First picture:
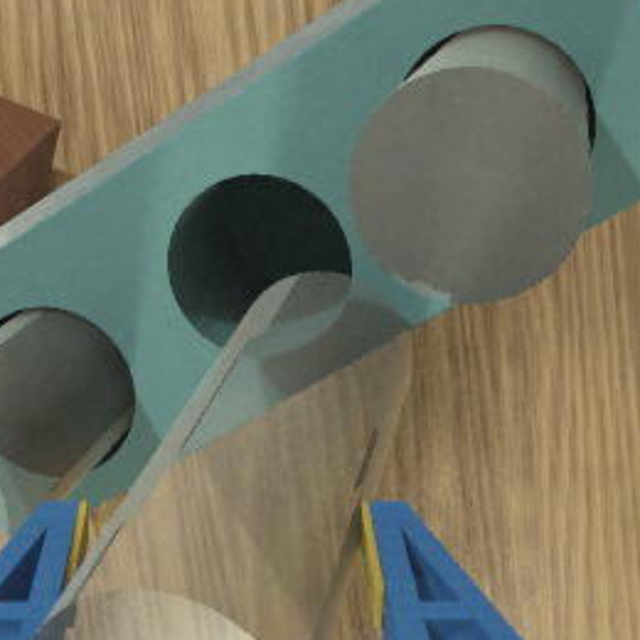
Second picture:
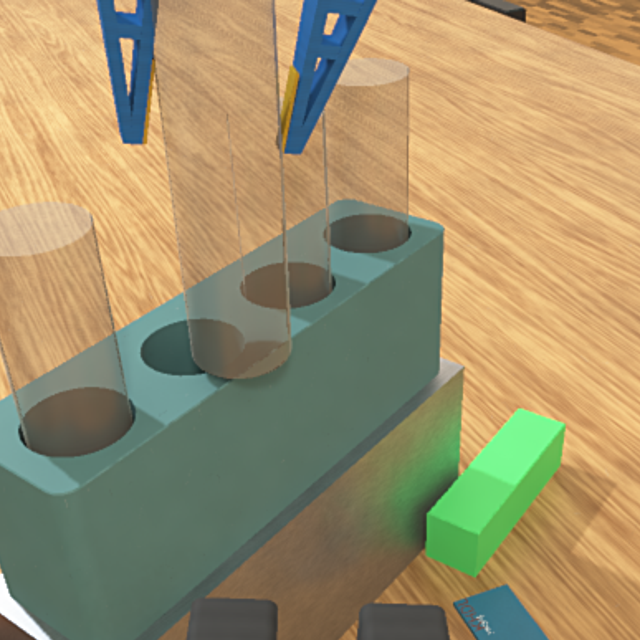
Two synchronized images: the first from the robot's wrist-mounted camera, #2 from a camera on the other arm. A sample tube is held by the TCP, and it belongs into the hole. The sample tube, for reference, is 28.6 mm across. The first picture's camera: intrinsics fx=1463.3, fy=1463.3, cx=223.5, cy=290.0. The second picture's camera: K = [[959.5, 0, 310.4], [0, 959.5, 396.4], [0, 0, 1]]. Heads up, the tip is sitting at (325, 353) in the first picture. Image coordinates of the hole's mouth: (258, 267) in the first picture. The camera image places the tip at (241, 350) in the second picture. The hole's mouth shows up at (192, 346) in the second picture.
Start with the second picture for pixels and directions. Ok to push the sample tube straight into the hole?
No. Tilt the sample tube's back end 4° farther from the camera, pivoting on its tip. Shift the sample tube 13.9 mm left and 10.7 mm farther from the camera. Then guide it straight in.
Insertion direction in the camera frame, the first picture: [0.23, -0.24, 0.95]
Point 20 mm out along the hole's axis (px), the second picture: (184, 286)
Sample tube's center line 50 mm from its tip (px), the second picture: (227, 192)
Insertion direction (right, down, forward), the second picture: [0.05, 0.81, 0.58]
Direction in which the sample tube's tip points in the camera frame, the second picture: [0.03, 0.77, 0.64]
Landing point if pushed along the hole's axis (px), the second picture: (243, 359)
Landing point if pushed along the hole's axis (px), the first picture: (328, 347)
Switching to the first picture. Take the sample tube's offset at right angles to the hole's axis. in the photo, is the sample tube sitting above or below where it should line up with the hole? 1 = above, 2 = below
2
